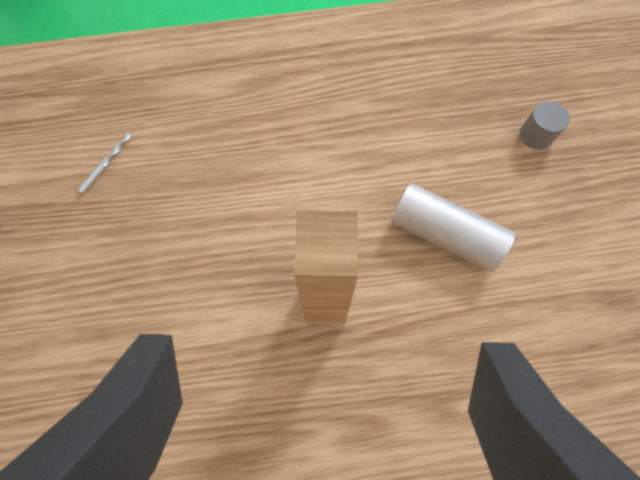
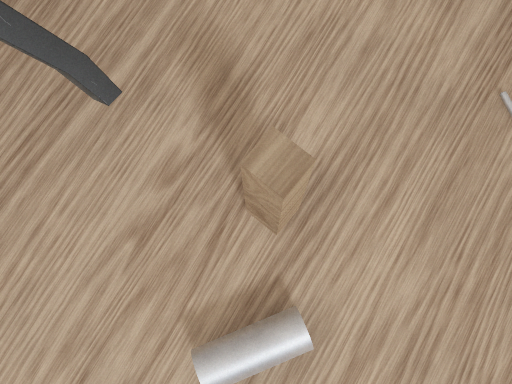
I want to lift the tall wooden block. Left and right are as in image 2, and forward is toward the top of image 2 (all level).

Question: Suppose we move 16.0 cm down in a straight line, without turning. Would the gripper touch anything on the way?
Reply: No
